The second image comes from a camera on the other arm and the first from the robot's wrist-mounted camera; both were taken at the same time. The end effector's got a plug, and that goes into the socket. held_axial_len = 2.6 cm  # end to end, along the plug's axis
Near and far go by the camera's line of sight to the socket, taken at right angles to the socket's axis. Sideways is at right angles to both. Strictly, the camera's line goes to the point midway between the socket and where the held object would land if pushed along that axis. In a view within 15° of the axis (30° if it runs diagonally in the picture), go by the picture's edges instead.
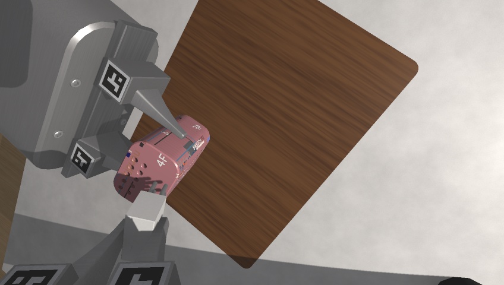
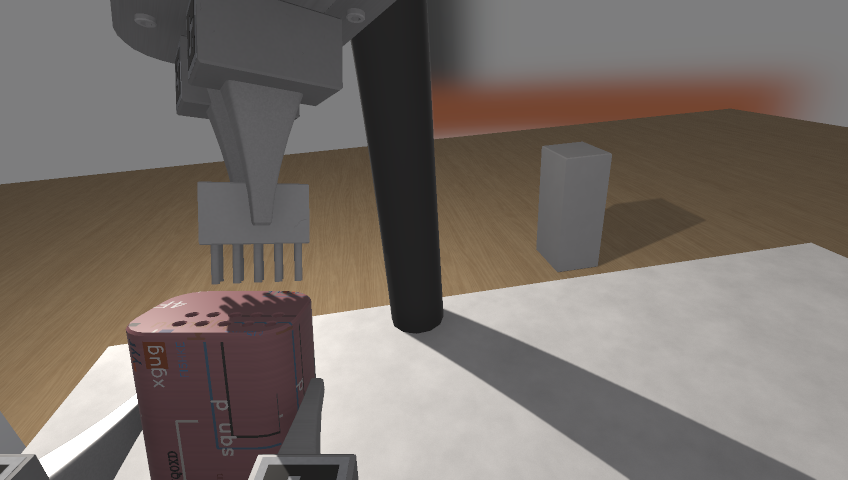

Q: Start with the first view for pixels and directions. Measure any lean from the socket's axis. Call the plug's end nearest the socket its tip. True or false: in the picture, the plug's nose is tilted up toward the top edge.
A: True
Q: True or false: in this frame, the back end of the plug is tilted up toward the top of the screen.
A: False
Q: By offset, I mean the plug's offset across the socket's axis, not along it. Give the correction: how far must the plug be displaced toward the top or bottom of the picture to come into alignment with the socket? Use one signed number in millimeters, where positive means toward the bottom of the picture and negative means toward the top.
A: -17 mm
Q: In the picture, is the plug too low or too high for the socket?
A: It's too low in the picture.
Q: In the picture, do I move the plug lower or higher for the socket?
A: Move it higher in the picture.
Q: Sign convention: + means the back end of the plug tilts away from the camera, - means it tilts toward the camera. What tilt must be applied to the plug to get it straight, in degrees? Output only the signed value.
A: +2
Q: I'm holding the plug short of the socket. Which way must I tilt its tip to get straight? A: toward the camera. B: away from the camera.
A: A
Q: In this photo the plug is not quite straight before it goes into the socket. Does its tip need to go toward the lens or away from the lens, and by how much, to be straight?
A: Toward the lens, 2°
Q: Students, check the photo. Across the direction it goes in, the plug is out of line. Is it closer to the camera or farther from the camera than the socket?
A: Closer
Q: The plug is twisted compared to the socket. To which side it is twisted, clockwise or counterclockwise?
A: Counterclockwise
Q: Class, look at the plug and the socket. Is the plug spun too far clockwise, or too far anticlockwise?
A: anticlockwise
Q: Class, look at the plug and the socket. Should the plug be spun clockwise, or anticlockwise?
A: clockwise
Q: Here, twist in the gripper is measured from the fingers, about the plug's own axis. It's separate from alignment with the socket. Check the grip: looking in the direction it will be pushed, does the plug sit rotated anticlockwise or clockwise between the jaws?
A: It sits rotated clockwise between the jaws.
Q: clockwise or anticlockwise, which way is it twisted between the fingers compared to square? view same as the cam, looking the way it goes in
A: clockwise
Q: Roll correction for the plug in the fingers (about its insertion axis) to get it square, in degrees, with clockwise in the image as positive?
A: -19°
